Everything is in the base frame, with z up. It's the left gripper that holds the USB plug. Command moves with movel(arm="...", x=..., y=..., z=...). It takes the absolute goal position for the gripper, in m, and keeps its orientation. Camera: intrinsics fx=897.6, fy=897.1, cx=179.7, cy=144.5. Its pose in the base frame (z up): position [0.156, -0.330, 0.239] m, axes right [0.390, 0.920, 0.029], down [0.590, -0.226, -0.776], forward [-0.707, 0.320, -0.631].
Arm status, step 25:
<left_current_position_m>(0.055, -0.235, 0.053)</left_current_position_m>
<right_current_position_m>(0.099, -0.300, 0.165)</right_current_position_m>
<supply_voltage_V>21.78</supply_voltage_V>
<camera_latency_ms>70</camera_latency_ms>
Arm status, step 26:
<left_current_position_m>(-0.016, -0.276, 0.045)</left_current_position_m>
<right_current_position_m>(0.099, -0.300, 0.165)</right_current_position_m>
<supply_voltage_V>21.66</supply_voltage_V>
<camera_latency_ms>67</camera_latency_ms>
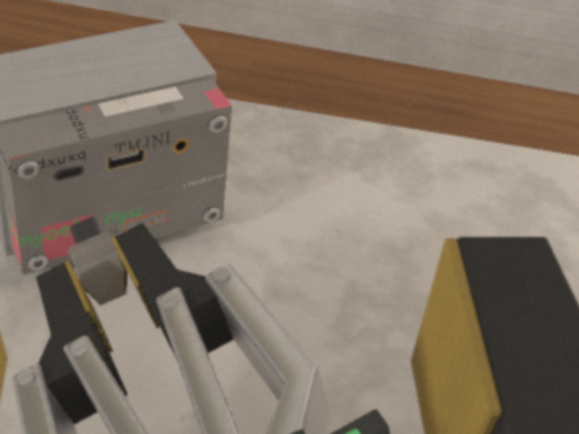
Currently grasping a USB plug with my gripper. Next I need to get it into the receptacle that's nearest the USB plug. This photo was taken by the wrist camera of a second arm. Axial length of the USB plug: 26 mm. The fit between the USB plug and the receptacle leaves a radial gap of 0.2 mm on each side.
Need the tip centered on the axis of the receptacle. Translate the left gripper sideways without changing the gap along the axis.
movel(arm="left", x=-0.016, y=-0.272, z=0.043)
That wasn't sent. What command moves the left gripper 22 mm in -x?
movel(arm="left", x=-0.038, y=-0.276, z=0.045)
